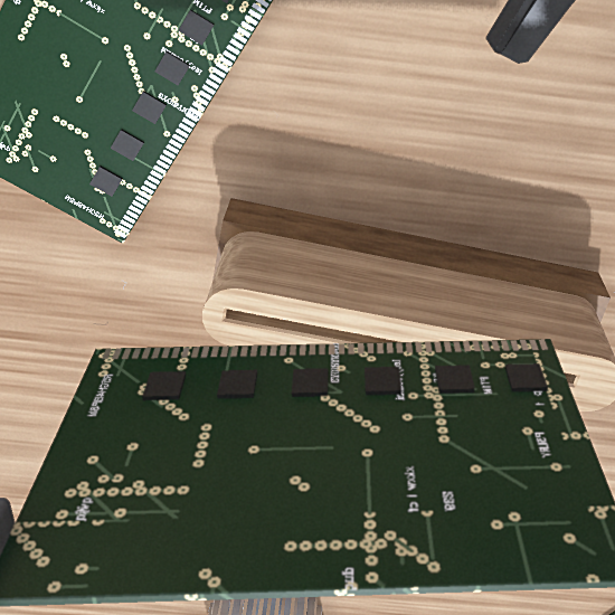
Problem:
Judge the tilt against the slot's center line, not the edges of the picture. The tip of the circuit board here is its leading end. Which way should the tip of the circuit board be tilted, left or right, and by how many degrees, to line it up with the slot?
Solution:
Right, 2 degrees
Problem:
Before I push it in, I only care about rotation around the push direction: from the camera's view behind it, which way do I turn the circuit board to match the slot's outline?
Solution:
Clockwise
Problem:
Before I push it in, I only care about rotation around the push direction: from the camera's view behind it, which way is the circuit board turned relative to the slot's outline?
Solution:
Counterclockwise
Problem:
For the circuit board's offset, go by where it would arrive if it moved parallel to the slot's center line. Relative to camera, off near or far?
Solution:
Near
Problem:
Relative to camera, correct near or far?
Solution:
Far
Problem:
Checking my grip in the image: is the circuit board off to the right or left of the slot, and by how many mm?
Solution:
Left, 18.5 mm
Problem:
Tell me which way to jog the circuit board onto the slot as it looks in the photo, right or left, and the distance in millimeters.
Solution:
Right, 18.5 millimeters
